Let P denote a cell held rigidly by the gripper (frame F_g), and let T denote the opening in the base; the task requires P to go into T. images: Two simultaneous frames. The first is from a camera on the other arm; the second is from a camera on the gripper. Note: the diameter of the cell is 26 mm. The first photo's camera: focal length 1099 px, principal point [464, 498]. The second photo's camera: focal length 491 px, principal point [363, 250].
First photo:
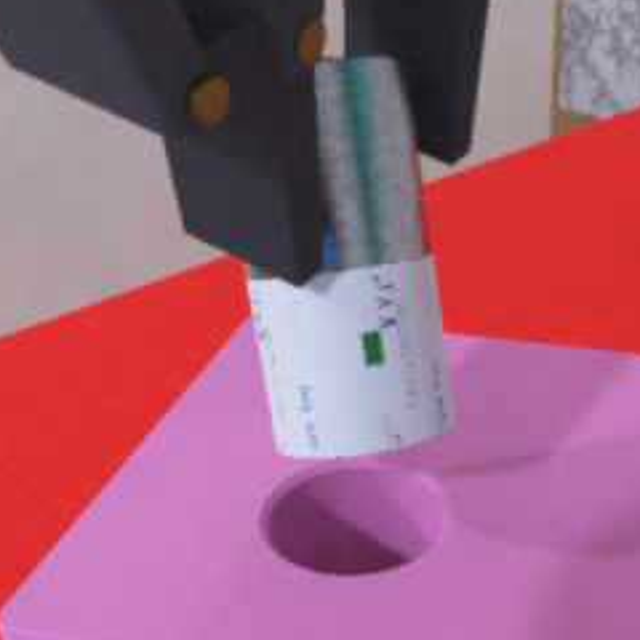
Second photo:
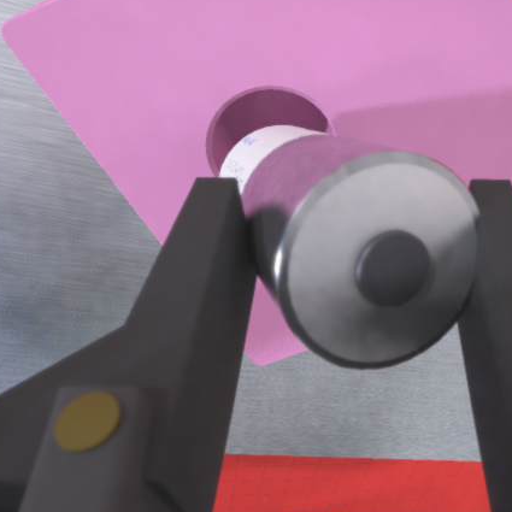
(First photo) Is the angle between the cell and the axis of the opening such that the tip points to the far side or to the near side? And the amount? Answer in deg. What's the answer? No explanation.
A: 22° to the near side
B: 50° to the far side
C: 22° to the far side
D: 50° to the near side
A
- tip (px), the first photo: [367, 437]
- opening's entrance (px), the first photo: [356, 512]
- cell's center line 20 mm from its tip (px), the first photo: [345, 298]
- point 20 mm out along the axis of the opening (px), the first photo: [347, 400]
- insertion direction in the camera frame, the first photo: [0.01, 0.80, 0.60]
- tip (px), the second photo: [283, 191]
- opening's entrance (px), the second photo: [275, 152]
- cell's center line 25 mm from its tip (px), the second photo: [321, 218]
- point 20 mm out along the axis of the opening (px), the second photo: [276, 198]
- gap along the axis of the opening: 13.8 mm
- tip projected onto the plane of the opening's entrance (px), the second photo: [281, 160]
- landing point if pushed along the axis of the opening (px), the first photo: [372, 512]
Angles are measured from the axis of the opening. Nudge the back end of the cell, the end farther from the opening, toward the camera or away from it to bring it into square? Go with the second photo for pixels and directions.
Away from it
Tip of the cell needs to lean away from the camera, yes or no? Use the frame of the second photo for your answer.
No
